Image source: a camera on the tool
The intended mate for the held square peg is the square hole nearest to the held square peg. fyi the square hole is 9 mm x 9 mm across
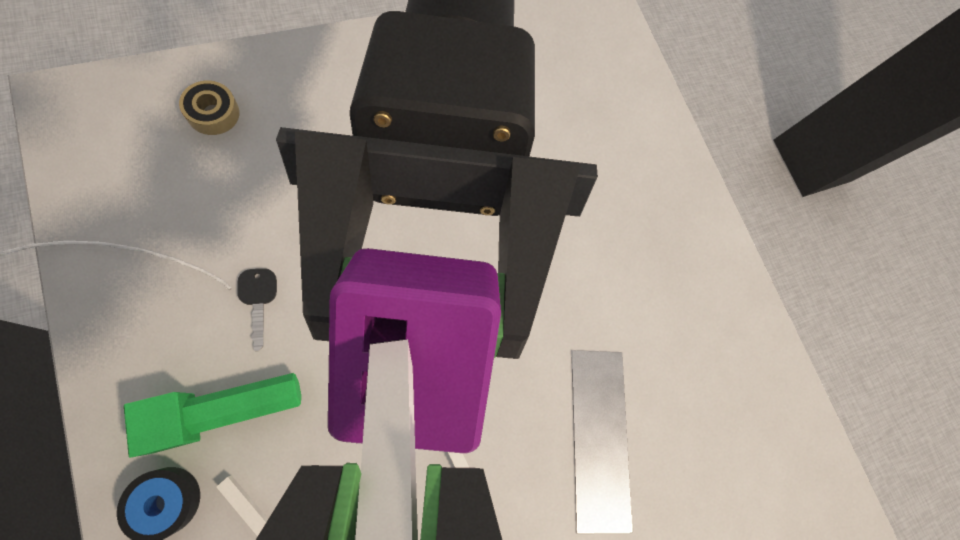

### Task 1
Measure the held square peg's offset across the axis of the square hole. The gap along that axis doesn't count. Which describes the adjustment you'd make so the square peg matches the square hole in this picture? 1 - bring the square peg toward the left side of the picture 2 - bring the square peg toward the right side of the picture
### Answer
1
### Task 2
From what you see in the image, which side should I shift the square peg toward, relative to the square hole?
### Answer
The left
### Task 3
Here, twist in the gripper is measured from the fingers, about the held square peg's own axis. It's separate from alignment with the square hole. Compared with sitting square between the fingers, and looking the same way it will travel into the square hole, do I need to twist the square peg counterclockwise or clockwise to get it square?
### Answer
clockwise
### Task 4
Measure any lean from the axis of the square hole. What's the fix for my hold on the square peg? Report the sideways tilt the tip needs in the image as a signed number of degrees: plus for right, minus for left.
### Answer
10°
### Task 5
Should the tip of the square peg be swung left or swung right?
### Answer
It should be swung right.
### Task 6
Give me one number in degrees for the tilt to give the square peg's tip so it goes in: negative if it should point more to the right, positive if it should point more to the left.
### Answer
-10°
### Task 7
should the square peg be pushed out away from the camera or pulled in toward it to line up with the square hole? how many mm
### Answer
pulled in toward the camera, 2.2 mm
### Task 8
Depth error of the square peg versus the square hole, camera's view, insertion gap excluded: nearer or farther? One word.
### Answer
farther
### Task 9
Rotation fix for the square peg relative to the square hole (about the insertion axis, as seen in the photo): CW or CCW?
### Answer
CW
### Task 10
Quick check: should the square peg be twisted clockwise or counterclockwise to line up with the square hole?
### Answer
clockwise
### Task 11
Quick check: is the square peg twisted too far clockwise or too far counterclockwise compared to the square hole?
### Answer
counterclockwise
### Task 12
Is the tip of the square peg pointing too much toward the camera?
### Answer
Yes
